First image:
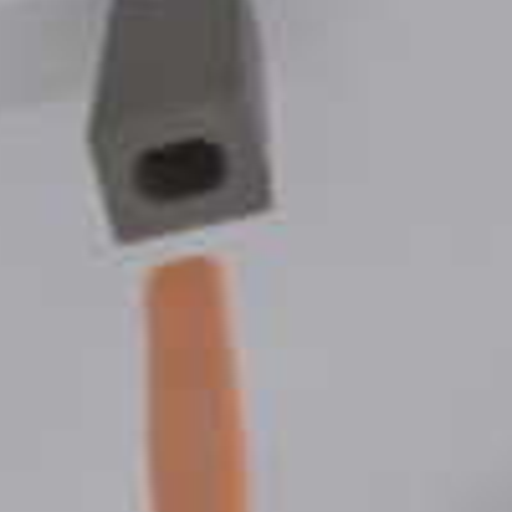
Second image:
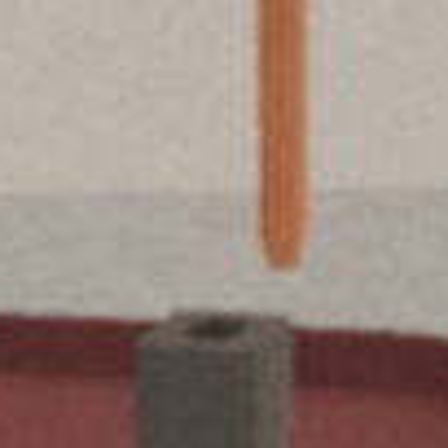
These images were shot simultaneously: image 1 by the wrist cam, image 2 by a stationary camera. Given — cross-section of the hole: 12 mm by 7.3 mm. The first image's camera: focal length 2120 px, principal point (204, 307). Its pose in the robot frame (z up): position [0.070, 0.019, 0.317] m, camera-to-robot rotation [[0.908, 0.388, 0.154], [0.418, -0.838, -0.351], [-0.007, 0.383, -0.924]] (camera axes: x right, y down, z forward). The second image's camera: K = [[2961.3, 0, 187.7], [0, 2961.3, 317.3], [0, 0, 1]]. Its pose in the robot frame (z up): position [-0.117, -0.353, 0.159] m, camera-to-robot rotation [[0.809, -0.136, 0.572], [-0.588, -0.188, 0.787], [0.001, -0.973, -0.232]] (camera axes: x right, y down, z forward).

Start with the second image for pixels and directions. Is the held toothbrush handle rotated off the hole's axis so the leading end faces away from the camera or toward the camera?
toward
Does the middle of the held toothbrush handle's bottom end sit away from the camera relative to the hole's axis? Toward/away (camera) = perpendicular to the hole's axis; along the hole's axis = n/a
no
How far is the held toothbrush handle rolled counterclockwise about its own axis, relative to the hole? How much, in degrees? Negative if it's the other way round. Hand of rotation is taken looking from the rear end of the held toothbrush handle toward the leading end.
0.8
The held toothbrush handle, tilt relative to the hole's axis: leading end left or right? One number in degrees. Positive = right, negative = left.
1.0
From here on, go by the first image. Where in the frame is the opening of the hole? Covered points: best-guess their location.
(180, 171)
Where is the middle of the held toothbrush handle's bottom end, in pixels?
(183, 270)
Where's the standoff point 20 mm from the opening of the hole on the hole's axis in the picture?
(176, 227)
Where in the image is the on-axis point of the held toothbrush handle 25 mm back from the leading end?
(189, 345)
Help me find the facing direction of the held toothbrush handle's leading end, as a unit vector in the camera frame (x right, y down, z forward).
[-0.03, -0.35, 0.94]
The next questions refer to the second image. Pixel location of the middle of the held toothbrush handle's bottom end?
(284, 266)
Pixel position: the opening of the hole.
(215, 329)
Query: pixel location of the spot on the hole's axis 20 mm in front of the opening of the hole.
(215, 174)
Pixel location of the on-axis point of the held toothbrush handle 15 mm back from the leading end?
(283, 146)
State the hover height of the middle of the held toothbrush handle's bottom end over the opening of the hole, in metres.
0.009
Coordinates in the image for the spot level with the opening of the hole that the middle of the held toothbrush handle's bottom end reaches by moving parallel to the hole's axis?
(283, 337)
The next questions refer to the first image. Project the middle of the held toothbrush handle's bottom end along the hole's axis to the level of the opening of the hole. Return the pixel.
(185, 243)
